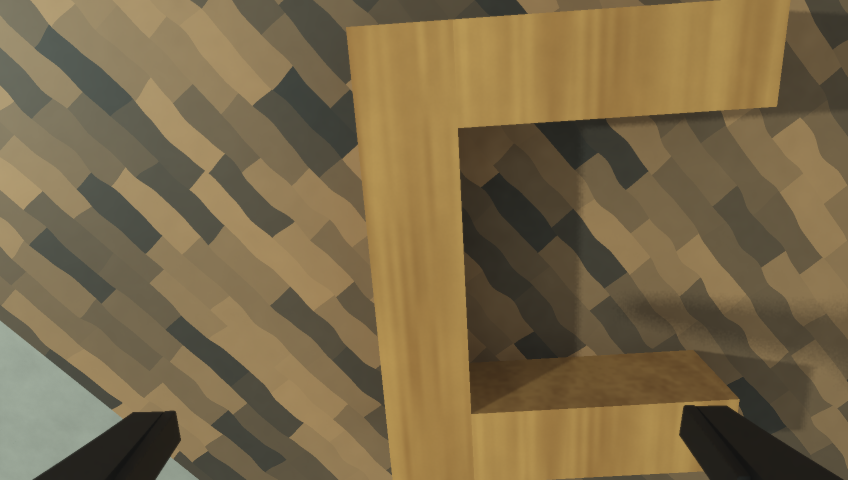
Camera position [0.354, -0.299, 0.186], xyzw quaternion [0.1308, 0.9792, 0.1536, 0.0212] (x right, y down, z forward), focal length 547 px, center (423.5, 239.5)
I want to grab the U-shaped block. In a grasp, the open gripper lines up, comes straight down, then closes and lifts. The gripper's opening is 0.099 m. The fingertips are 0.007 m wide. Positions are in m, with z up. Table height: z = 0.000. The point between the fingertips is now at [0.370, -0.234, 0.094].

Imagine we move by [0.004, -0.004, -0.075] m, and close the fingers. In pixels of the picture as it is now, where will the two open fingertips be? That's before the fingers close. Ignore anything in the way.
[260, 274] and [563, 271]

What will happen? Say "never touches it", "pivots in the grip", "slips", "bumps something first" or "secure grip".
secure grip

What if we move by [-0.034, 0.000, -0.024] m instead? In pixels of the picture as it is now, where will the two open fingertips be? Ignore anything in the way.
[358, 328] and [781, 323]

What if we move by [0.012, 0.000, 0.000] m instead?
[122, 438] and [618, 433]

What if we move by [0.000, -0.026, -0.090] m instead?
[262, 197] and [553, 193]
